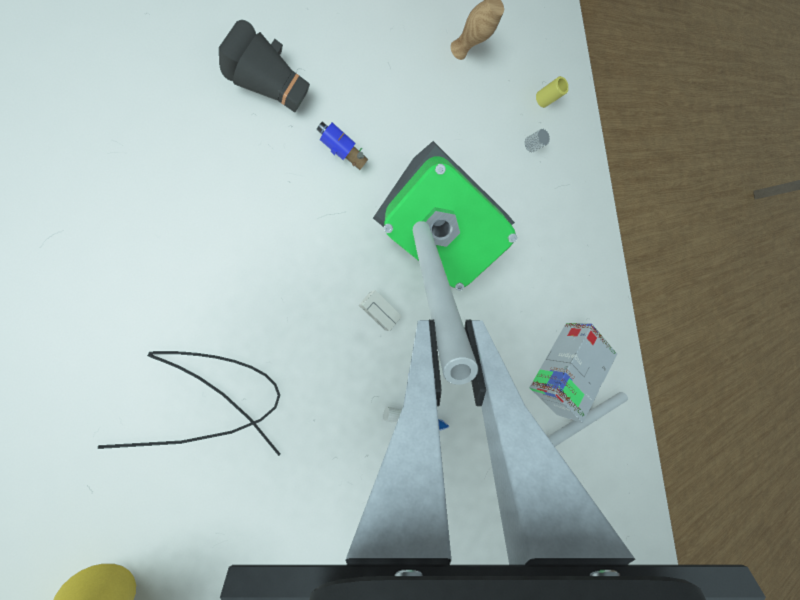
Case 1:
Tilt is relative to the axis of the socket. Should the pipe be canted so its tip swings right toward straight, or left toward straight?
Right

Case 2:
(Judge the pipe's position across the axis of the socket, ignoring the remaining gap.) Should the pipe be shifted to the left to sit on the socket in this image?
No

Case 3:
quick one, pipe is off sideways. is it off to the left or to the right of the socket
to the left

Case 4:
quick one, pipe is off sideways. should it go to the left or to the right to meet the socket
to the right

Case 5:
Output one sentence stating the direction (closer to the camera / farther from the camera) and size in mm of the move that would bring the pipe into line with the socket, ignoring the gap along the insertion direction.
Move it 6 mm farther from the camera.
